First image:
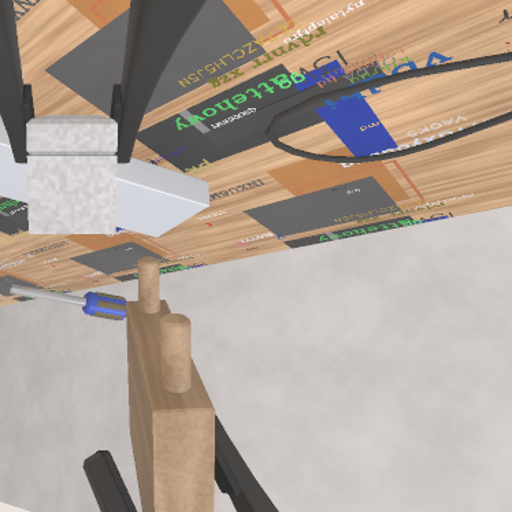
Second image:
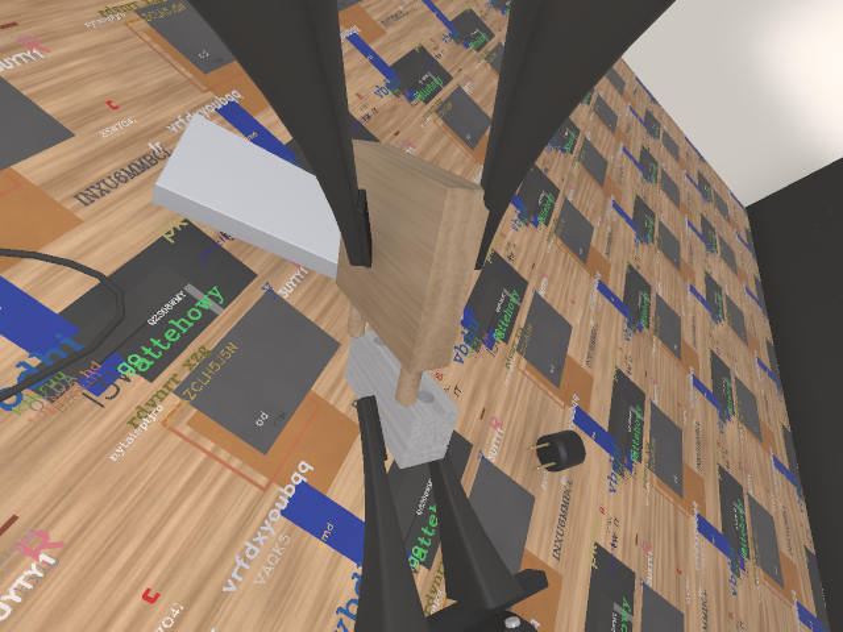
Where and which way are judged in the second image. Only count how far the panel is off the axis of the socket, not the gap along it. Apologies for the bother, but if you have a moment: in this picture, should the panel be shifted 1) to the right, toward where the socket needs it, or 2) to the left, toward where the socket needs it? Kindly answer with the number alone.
1

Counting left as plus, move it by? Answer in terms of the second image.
-8.2 mm

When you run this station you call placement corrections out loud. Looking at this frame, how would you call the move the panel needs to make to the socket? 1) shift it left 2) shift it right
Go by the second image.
2

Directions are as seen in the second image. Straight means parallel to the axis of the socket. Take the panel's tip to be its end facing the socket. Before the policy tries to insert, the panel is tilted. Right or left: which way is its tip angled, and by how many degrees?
Right, 3 degrees

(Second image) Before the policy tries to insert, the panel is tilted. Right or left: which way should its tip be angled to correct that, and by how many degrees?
Left, 3 degrees

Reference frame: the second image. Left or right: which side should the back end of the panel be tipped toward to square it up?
Right

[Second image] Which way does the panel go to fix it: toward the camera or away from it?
Away from the camera, 26.0 mm.

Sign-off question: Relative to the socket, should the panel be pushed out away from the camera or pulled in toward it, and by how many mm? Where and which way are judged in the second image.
Out away from the camera, 26.0 mm

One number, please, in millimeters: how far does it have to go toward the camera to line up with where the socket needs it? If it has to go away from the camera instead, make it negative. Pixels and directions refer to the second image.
-26.0 mm

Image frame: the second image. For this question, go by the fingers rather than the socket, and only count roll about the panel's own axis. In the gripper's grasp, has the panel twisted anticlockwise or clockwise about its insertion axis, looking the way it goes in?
Anticlockwise

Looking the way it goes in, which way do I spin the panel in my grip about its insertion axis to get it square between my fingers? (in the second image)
Clockwise

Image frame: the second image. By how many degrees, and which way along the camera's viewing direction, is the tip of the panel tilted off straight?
2° away from the camera

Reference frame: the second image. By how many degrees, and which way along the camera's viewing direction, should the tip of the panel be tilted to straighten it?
2° toward the camera

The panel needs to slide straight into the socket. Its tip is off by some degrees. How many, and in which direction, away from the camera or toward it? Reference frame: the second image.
2 degrees, away from the camera.
